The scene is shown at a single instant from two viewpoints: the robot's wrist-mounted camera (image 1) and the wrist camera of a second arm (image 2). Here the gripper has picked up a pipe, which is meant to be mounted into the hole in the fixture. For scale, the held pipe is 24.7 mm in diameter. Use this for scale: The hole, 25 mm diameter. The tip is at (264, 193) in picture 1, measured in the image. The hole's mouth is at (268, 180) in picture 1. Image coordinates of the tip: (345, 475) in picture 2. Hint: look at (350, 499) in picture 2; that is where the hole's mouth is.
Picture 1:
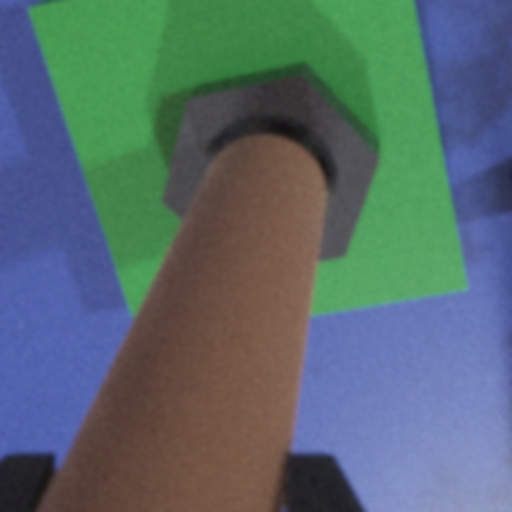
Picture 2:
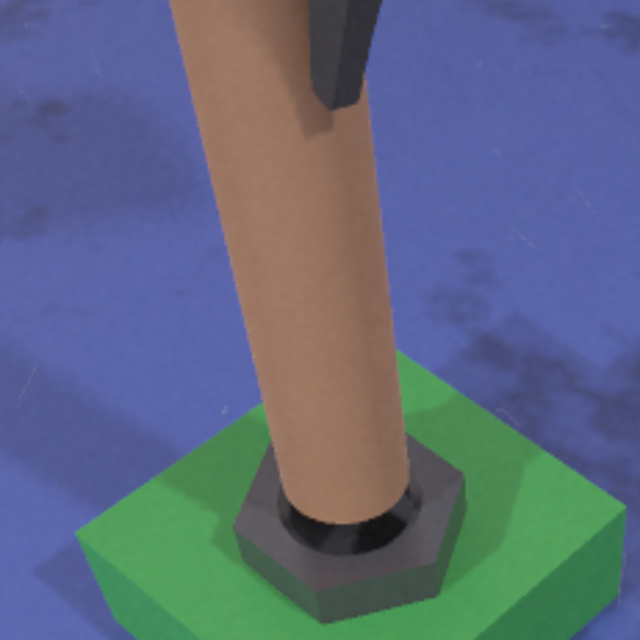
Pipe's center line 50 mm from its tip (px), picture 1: (228, 313)
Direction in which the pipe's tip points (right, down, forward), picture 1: [0.08, -0.36, 0.93]
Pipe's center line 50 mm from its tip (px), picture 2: (310, 265)
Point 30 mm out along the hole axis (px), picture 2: (330, 389)
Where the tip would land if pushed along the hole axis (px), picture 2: (350, 499)
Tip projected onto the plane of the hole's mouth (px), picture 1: (268, 180)
